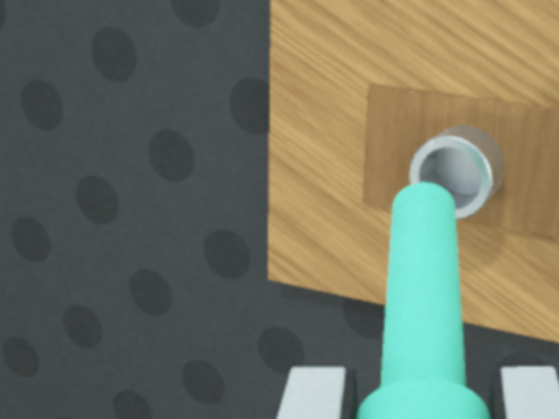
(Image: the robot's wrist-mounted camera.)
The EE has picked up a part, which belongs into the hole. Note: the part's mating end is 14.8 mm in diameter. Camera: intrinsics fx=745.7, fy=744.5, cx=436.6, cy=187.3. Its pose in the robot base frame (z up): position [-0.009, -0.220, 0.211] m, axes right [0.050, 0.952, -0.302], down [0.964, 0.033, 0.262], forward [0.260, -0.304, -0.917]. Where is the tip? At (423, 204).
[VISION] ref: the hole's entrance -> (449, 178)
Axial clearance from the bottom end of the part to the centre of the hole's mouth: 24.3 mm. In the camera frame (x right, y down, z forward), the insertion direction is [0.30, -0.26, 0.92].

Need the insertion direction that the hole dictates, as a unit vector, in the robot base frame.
[0.00, 0.00, -1.00]
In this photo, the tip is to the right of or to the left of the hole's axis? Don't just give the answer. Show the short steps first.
Tip at (423, 204), hole at (449, 178)
Gap along the axis ≈ 24.3 mm
Pushed straight in, it lands at (452, 179)
Its miss has a component of 3.3 px to the right
Scale that way ≈ 3.59 px/mm
Offset = 3.3 / 3.59 = 0.9 mm
Answer: right
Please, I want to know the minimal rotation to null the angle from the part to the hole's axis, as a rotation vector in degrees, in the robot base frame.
[17, -18, 0]
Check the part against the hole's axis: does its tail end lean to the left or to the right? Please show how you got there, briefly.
Tip at (423, 204)
50 mm back along its center line: (423, 357)
If it were straight, that would be at (333, 284)
The difference has a component of 79.5 px to the right
At about 5.26 px/mm, that's 79.5 / 5.26 = 15.1 mm
Its tail end leans asin(15.1 / 50) = 18° that way, so its tip points to the left
Answer: right
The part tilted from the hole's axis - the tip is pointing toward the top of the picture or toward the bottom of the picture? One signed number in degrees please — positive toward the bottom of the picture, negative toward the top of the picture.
-17
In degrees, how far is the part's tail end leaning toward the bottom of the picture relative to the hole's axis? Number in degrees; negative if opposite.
+17
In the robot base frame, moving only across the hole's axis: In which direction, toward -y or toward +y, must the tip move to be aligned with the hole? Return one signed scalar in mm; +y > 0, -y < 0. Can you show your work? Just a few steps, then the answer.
Move to the right ≈ -0.9 mm, along [0.05, 1.00, 0.00]
Move toward the bottom of the picture ≈ 0.0 mm, along [1.00, -0.05, 0.00]
y: -0.9 × 1.0 + 0.0 × -0.05 = -0.9 mm
Answer: -0.9
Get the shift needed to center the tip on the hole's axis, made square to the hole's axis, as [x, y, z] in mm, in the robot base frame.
[0.0, -0.9, 0.0]
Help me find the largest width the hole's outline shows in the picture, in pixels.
65
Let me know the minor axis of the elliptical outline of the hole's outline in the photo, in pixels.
60
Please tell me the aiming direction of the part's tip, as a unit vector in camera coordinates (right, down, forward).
[-0.01, -0.54, 0.84]
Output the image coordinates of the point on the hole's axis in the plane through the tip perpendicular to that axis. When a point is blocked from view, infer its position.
(420, 204)
